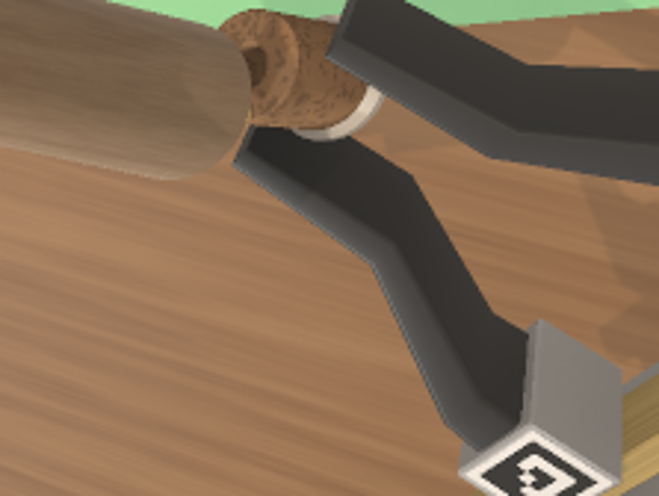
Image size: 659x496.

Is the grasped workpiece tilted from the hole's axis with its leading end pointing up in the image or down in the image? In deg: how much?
Down, 3 degrees
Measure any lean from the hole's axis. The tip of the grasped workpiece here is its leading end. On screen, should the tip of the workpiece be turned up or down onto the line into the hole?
up
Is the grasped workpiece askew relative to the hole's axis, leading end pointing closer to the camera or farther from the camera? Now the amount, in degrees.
Farther, 11 degrees
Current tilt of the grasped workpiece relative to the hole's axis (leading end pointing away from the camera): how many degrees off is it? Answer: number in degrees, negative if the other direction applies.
11
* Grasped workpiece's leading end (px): (233, 114)
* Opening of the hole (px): (245, 66)
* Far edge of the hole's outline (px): (228, 64)
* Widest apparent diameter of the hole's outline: 43 px
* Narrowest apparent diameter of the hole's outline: 35 px
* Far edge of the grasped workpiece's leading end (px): (216, 112)
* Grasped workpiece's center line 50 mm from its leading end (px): (51, 73)
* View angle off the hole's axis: 37 degrees
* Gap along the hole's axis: 2.2 mm
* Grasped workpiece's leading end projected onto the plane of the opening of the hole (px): (242, 115)
